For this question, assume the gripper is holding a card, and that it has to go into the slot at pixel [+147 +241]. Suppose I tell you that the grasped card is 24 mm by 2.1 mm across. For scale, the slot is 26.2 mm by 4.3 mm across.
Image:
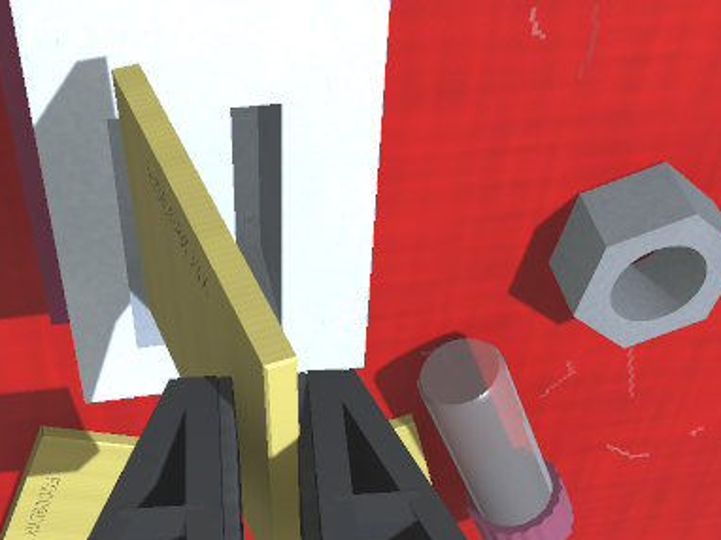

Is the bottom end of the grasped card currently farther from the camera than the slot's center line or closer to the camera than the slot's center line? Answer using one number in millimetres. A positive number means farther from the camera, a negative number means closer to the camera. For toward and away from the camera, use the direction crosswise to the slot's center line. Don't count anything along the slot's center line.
-8.7
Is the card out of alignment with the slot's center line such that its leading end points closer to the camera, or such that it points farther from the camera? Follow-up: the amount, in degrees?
0°
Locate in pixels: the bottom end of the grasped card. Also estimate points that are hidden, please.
x=143, y=194
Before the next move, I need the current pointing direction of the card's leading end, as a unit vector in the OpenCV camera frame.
[-0.40, -0.72, 0.57]
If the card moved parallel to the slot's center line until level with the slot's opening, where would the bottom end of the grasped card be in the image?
x=137, y=161
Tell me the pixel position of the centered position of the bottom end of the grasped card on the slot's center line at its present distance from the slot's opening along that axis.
x=153, y=274
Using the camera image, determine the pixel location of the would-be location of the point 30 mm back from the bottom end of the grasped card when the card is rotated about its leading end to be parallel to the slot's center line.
x=194, y=484
